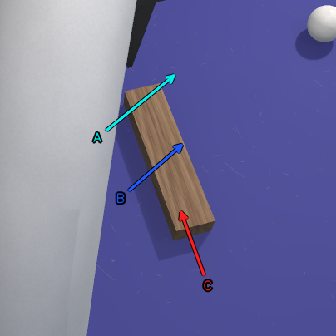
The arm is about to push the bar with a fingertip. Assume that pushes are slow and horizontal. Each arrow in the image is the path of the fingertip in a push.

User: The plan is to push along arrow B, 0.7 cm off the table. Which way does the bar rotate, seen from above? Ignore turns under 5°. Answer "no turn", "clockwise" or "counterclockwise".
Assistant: no turn
